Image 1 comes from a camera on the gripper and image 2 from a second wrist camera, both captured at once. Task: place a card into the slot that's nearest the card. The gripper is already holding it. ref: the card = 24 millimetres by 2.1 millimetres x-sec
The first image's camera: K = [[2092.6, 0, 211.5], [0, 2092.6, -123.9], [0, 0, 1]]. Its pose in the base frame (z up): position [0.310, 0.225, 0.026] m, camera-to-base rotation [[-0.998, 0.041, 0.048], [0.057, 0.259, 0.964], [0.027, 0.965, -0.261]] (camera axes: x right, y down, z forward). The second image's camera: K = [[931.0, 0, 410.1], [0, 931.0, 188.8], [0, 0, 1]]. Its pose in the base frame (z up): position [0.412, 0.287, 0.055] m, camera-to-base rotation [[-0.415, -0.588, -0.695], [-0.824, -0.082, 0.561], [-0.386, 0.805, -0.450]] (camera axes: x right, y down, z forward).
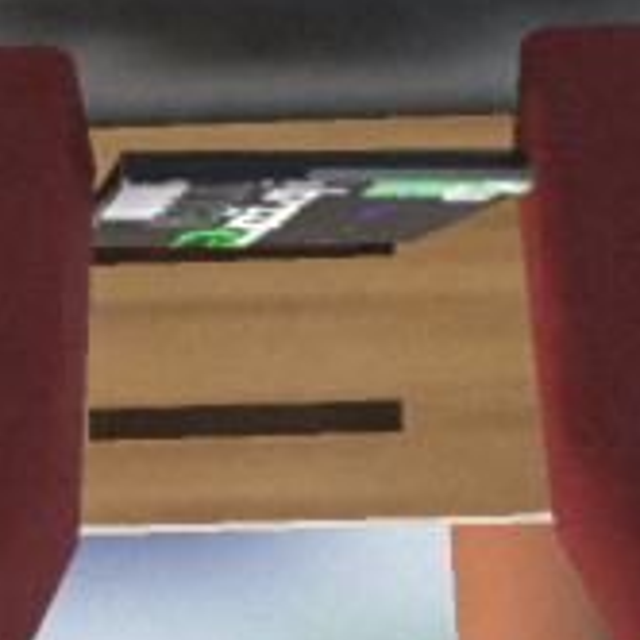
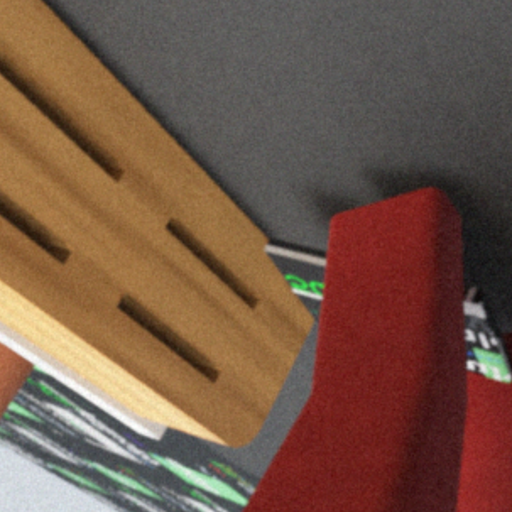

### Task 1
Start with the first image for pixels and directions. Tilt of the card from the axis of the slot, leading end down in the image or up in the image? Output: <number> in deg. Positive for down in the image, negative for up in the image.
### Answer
1
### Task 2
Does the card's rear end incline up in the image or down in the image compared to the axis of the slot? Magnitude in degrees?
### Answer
1 degree up
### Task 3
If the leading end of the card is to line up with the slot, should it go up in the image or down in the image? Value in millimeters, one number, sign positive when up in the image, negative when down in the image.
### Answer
0.4
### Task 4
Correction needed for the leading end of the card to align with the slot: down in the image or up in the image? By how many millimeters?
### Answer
0.4 mm up
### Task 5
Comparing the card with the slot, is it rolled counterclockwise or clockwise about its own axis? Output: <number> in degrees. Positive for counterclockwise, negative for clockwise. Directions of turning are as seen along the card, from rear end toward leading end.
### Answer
0
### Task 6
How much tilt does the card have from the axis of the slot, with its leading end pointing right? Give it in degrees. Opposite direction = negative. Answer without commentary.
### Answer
-11
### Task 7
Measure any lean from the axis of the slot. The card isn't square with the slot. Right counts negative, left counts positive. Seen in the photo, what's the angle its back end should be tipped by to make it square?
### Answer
11°
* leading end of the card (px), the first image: (246, 230)
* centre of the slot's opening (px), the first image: (239, 245)
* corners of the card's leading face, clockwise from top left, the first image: (78, 218), (409, 214), (410, 243), (78, 247)
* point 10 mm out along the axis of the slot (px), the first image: (234, 233)
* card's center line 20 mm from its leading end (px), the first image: (295, 194)
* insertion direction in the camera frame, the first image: [0.06, 0.26, 0.96]
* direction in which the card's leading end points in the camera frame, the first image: [-0.14, 0.27, 0.95]
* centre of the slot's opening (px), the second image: (215, 265)
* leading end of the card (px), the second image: (296, 285)
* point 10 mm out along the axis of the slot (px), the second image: (262, 273)
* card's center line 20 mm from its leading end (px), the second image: (418, 318)
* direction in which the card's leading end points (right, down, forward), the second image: [-0.89, -0.18, 0.41]
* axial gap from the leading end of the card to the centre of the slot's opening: 16.1 mm
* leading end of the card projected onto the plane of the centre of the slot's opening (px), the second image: (218, 271)
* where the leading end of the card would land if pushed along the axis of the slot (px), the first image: (254, 250)
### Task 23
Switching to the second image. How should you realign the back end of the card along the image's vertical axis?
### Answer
Tilt it up
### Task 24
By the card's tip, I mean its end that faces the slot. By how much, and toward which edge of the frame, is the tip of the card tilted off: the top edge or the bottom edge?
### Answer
4° toward the top edge
